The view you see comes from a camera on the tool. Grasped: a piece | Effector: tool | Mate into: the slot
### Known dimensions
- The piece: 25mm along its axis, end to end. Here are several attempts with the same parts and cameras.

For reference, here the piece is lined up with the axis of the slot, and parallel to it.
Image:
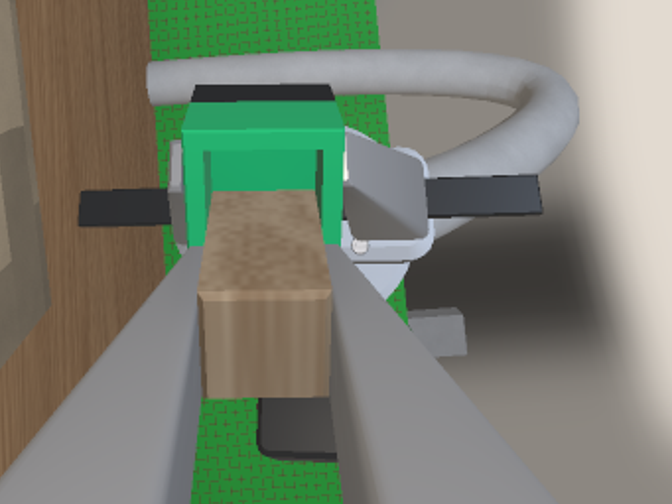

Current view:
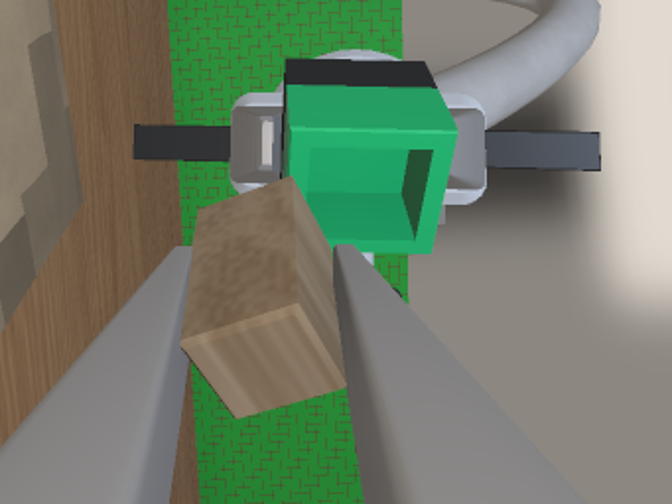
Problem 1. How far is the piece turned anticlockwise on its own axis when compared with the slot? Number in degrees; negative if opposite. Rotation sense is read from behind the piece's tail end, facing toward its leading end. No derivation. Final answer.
26

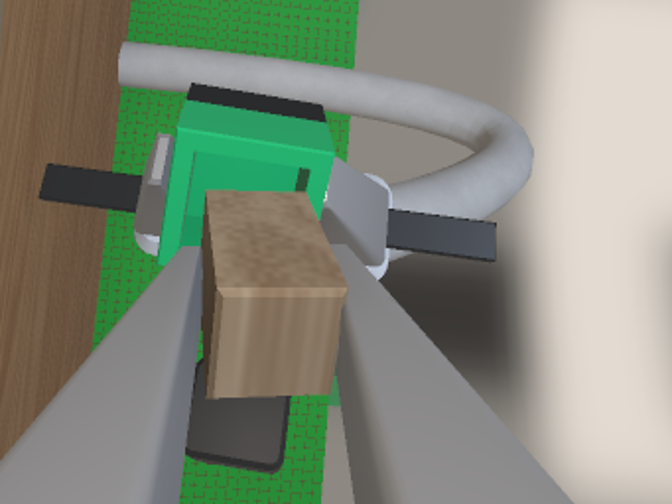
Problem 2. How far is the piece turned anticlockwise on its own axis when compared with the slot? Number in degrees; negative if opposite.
4

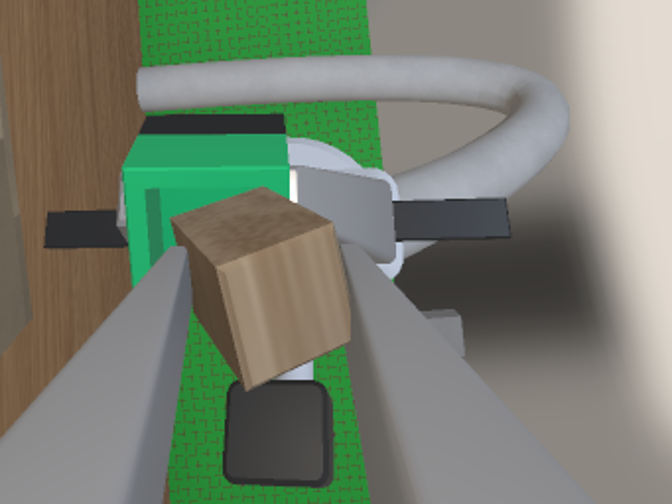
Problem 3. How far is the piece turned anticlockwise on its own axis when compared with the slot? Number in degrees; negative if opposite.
10

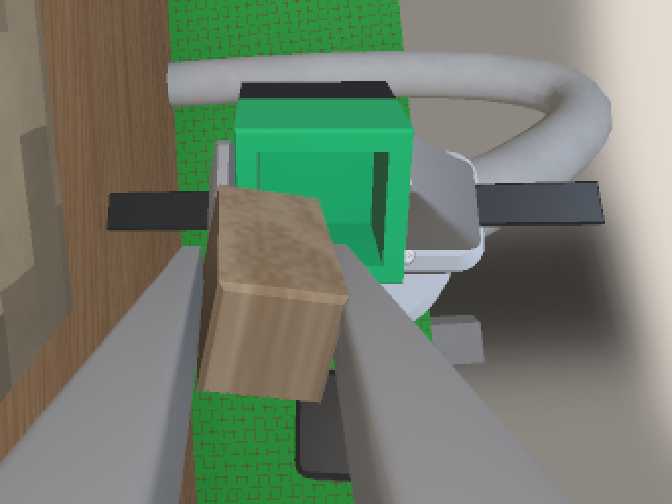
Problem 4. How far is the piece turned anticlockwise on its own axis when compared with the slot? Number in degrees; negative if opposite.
-11

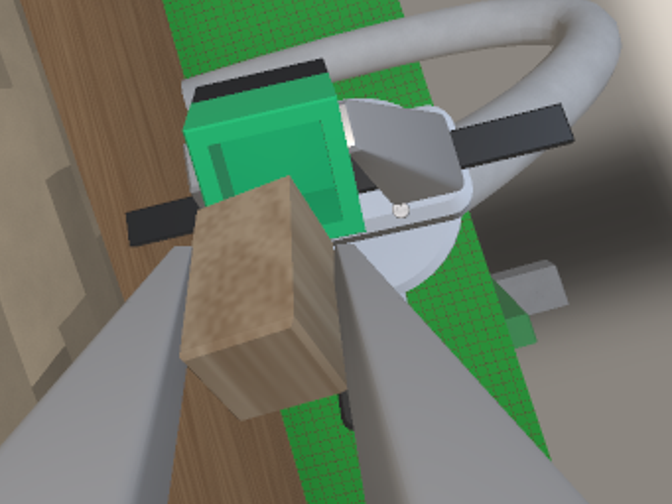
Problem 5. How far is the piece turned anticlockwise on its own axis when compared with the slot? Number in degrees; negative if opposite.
14

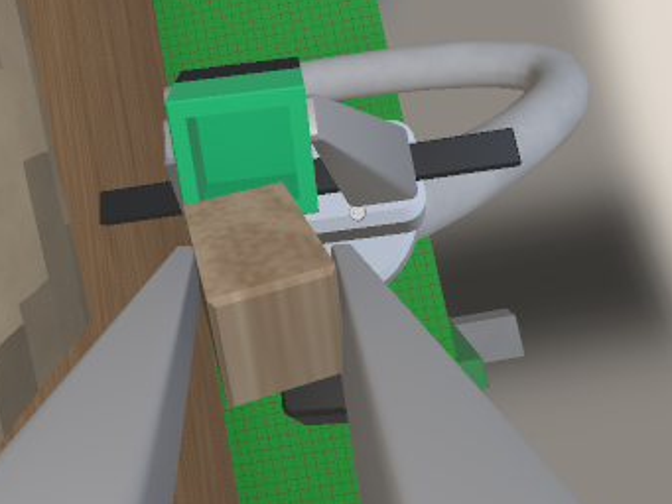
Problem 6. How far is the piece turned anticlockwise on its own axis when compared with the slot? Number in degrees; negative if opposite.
1

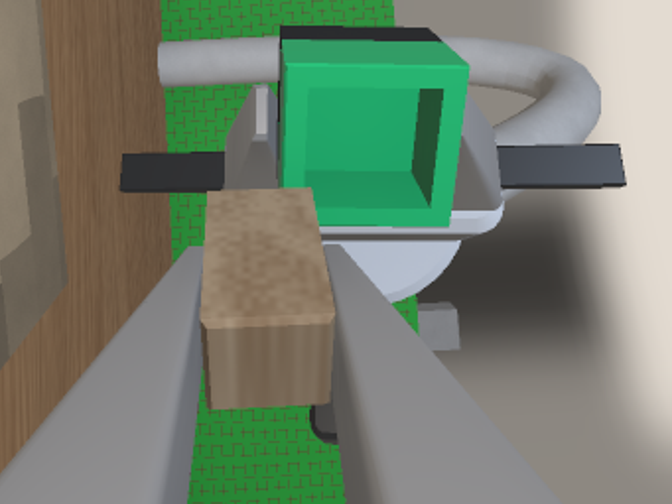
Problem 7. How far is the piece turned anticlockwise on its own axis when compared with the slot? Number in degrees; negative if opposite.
1
